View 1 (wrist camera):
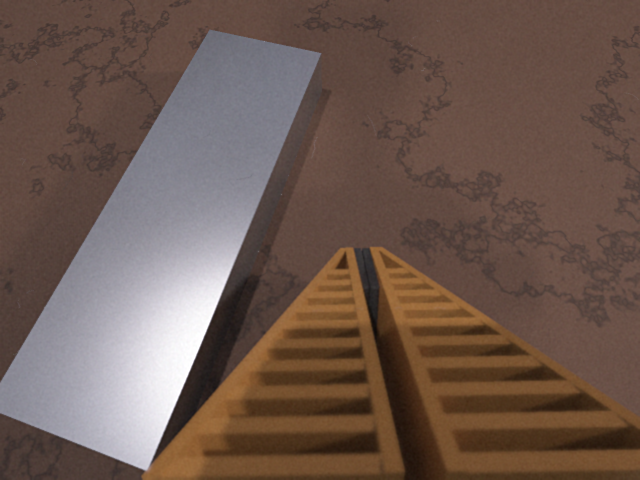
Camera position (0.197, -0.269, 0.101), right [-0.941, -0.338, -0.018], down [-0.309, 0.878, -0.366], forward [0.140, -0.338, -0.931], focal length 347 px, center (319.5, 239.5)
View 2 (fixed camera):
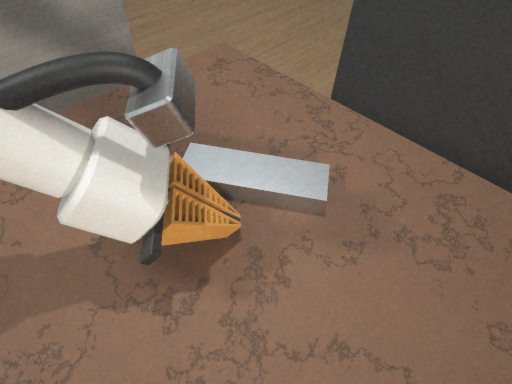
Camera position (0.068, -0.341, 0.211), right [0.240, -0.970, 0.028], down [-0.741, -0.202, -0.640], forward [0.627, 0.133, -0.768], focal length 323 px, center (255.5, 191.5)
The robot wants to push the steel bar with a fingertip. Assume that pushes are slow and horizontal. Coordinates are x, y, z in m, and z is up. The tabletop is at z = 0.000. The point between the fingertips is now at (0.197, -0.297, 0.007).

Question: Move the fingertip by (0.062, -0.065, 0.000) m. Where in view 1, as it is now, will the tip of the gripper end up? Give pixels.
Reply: (252, 59)

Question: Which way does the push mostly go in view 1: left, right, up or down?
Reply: up

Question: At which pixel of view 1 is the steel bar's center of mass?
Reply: (196, 209)

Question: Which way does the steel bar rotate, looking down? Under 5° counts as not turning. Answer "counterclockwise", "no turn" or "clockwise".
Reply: counterclockwise
